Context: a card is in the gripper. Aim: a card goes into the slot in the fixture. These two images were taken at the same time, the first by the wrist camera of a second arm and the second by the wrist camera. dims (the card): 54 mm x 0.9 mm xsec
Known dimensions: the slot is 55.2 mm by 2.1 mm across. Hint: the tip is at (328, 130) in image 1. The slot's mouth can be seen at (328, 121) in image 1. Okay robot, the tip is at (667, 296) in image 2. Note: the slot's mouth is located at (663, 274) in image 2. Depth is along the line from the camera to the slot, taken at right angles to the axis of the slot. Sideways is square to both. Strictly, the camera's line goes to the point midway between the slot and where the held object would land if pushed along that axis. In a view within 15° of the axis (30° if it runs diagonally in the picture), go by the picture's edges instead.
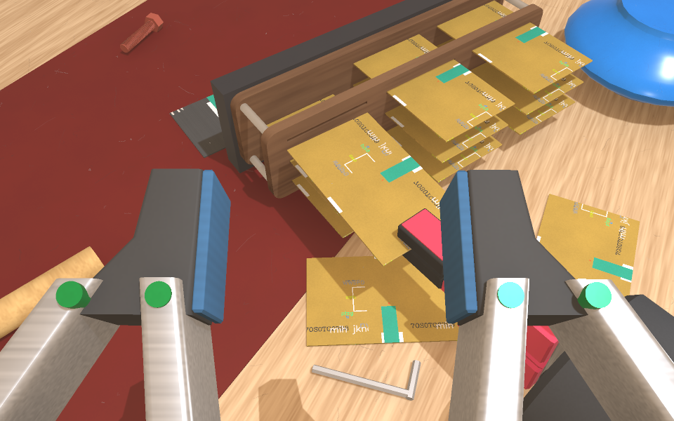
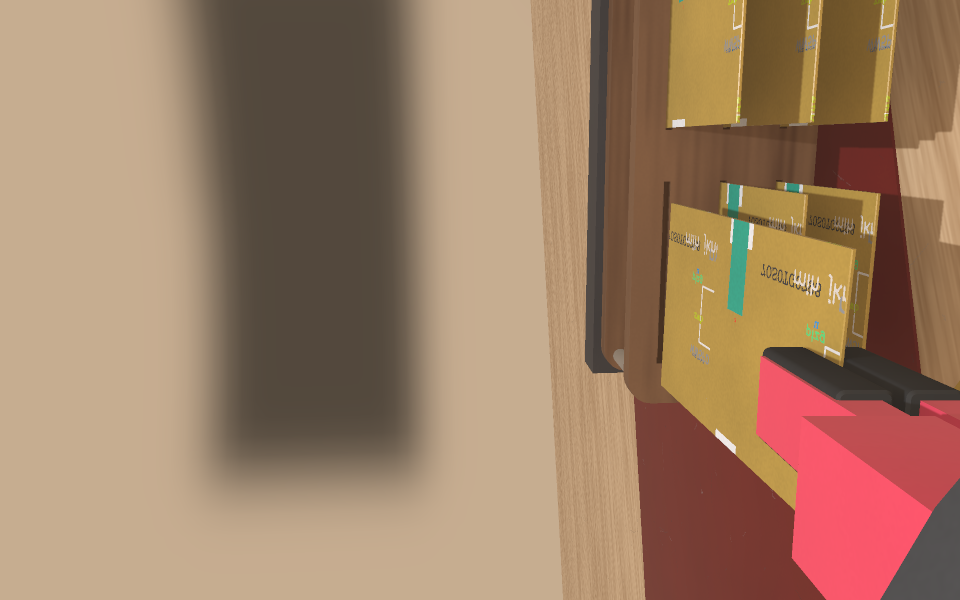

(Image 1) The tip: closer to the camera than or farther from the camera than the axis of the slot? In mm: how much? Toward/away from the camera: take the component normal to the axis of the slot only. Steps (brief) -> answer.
Image 1: tip at (328, 130), slot at (328, 121)
Image 2: tip at (667, 296), slot at (663, 274)
Let g be the gap along the axis, d the offset away from image 1's camera, and s the offset downward in image 1
s ≈ 3.9 mm
In image 1 it looks 3.6 mm out along the axis: 0.79 g + 0.62 d = 3.6
In image 2 it looks 4.7 mm across the axis (down is positive): -0.89 d + 0.47 s = 4.7
Solving: g = 7.1 mm, d = -3.2 mm
Final answer: Closer, 3.2 mm
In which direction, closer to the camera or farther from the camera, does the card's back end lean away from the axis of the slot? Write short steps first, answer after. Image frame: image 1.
Tip at (328, 130)
50 mm back along its center line: (382, 190)
If it were straight, that would be at (384, 185)
The difference has a component of 2.4 px farther from the camera
At about 0.95 px/mm, that's 2.4 / 0.95 = 2.5 mm
Its back end leans asin(2.5 / 50) = 3° that way, so its tip points closer to the camera
Final answer: Farther
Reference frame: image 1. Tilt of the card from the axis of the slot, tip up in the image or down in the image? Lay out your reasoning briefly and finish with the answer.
Tip at (328, 130)
50 mm back along its center line: (382, 190)
If it were straight, that would be at (384, 185)
The difference has a component of 4.7 px down in the image
At about 1.95 px/mm, that's 4.7 / 1.95 = 2.4 mm
Its back end leans asin(2.4 / 50) = 3° that way, so its tip points up in the image
Final answer: Up
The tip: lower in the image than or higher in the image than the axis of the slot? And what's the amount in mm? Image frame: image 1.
Lower, 3.9 mm
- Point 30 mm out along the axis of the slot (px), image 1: (360, 151)
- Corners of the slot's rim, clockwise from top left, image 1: (287, 139), (366, 101), (366, 104), (287, 142)
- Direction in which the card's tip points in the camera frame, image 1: [-0.57, -0.68, 0.46]
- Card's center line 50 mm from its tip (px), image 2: (746, 343)
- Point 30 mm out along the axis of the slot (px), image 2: (696, 294)
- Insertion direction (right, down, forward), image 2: [-0.05, -0.20, 0.98]
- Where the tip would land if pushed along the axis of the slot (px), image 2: (660, 291)
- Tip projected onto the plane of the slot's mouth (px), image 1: (321, 123)
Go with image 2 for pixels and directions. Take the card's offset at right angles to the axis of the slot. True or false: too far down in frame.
True
